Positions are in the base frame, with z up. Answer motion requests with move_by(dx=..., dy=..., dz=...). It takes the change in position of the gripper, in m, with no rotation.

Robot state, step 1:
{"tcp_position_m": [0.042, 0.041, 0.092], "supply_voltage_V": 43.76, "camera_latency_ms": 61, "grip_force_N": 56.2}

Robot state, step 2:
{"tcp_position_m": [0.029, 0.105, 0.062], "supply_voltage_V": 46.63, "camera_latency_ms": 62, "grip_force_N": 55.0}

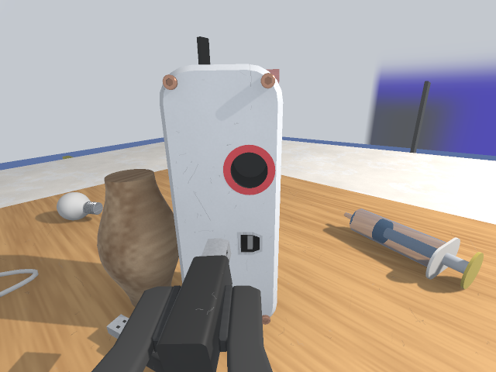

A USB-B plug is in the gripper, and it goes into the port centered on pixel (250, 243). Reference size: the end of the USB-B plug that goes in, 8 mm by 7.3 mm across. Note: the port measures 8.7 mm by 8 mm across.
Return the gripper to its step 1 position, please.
move_by(dx=0.013, dy=-0.064, dz=0.030)
